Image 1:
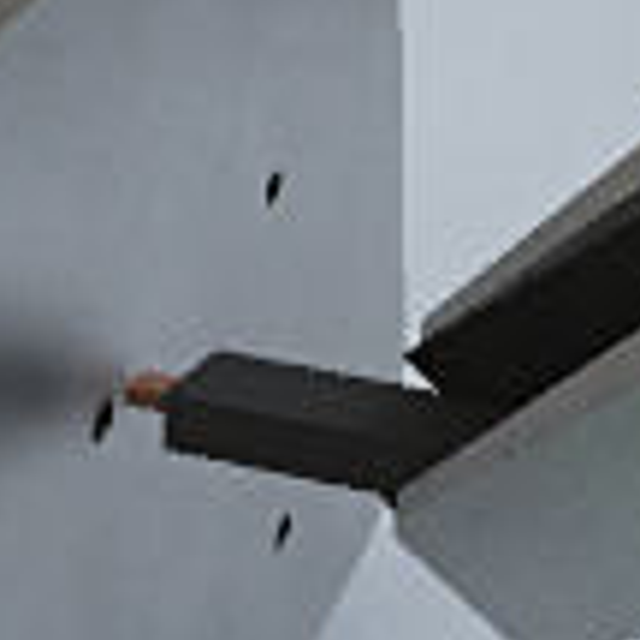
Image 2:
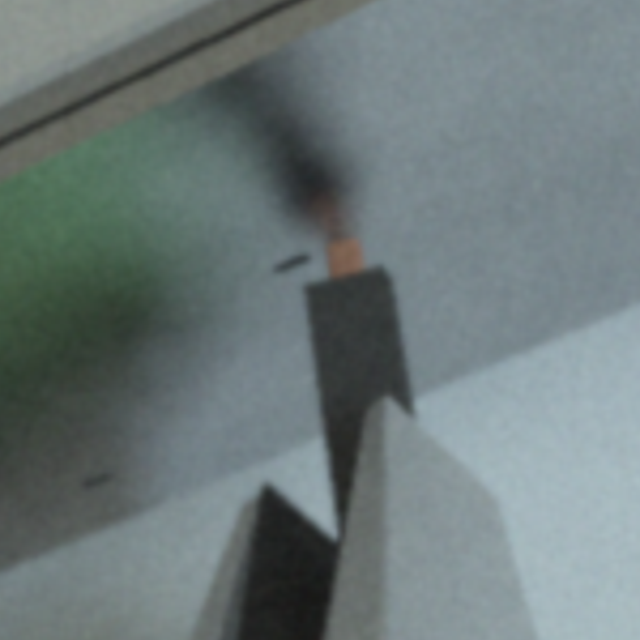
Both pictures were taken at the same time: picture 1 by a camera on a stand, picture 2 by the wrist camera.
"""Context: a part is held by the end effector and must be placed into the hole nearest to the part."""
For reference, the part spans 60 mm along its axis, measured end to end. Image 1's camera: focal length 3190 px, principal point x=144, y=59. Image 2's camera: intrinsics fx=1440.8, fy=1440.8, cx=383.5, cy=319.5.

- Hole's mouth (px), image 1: x=102, y=422
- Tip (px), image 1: x=135, y=387
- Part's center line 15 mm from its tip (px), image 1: x=305, y=421
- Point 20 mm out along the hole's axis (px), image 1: x=349, y=451
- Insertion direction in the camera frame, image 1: [-0.95, -0.08, 0.31]
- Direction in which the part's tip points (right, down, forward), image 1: [-0.89, -0.13, 0.44]
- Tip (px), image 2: x=342, y=245
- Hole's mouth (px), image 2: x=291, y=263
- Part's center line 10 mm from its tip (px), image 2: x=354, y=321
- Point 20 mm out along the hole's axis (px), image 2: x=336, y=411
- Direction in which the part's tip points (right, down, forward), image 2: [-0.14, -0.91, 0.40]
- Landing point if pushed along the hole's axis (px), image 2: x=341, y=241
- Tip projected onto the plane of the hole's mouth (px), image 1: x=129, y=387
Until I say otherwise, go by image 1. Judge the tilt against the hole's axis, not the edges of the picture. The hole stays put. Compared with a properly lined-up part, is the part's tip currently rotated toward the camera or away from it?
The tip is rotated 7.5° away from the camera.
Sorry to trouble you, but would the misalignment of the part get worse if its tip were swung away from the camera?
Yes
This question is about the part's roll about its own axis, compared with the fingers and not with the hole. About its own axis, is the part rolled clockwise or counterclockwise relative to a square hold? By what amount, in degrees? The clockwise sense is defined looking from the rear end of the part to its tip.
Hard to tell from this view: probably between 42.0° clockwise and 14.0° clockwise. I'd look again from closer, or from another side.
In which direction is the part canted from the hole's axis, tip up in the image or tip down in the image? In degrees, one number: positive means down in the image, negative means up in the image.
-4.3
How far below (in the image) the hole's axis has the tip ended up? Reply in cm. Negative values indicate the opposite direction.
-0.3
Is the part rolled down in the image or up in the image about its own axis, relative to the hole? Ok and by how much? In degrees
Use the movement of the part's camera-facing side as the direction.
Unclear from this view: probably between 11.0° up and 18.0° down. I'd look again from closer, or from another side.
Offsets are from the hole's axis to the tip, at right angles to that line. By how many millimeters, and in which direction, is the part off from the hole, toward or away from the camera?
6 mm away from the camera
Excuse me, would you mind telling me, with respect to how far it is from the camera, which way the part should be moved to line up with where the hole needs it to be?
Nearer the camera
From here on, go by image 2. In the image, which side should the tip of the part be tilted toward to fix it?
Left
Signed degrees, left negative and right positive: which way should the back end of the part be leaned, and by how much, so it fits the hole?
+8.4°
